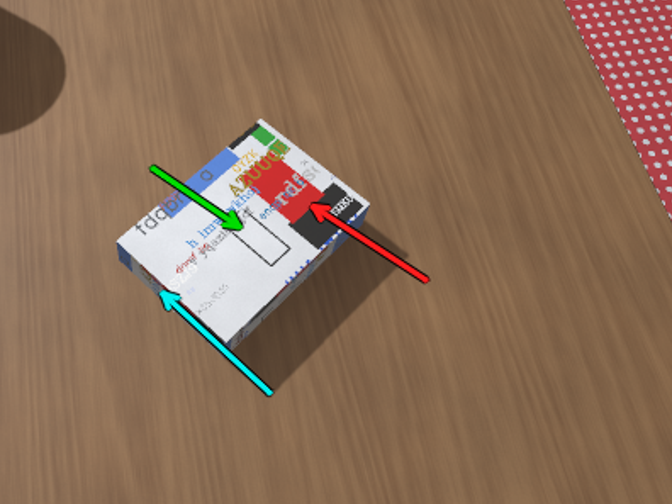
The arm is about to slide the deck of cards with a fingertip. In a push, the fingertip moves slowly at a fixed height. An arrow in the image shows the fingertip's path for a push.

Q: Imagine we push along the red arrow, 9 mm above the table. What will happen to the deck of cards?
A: It slides, and turns counterclockwise by about 25° (seen from above).
